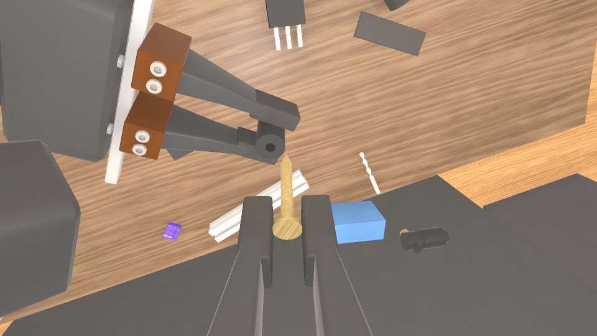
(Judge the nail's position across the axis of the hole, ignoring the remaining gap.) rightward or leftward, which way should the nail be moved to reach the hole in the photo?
leftward
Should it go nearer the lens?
No
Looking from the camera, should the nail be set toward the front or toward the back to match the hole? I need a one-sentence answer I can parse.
It should be set toward the back.
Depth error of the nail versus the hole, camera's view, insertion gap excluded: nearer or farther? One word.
nearer
